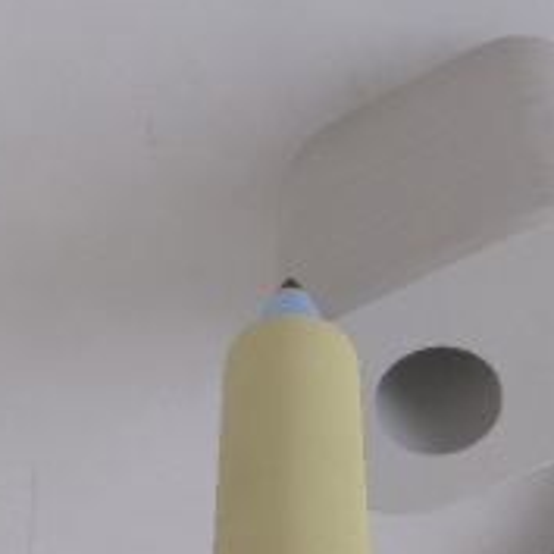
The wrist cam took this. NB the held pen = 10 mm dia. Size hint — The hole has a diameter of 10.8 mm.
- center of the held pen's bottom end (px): (290, 283)
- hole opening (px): (438, 402)
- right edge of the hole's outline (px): (502, 397)
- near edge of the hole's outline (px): (436, 346)
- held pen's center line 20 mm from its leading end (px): (290, 426)
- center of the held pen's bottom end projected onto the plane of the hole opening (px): (290, 282)
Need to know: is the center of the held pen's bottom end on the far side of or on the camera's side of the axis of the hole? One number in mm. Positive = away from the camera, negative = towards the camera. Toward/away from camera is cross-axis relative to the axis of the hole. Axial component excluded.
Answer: -12.2
